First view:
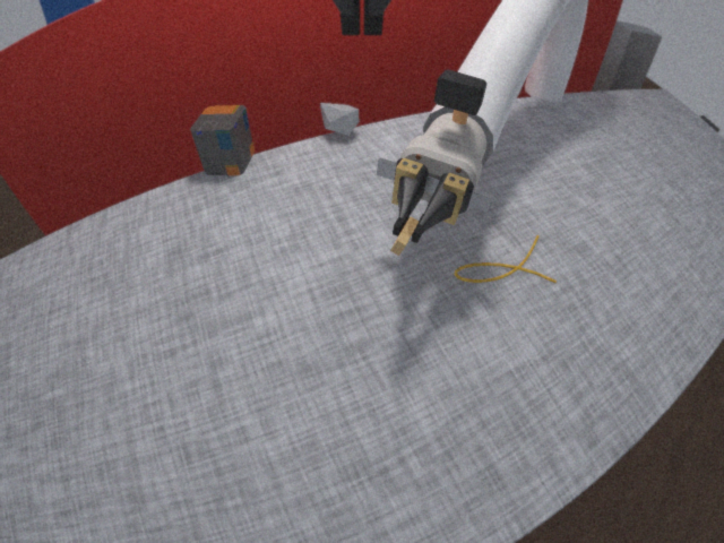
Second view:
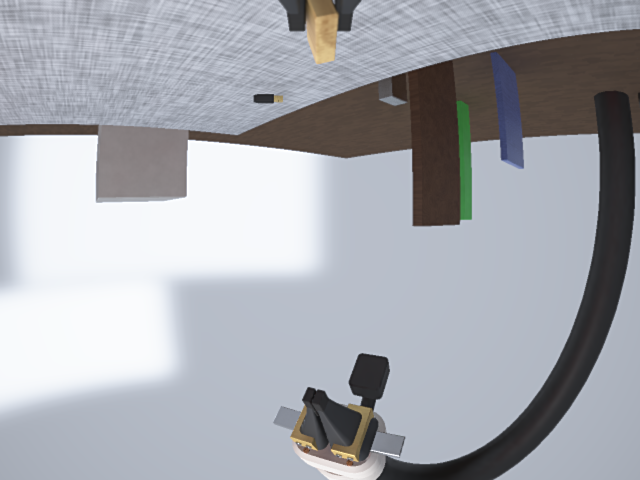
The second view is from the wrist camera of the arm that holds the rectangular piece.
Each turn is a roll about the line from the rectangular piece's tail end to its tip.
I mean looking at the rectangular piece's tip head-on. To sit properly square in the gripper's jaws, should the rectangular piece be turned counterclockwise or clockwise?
Counterclockwise

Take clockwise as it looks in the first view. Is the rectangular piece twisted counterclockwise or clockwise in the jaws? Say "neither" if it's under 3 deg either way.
Clockwise

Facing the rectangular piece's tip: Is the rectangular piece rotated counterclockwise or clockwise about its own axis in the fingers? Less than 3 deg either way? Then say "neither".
Clockwise
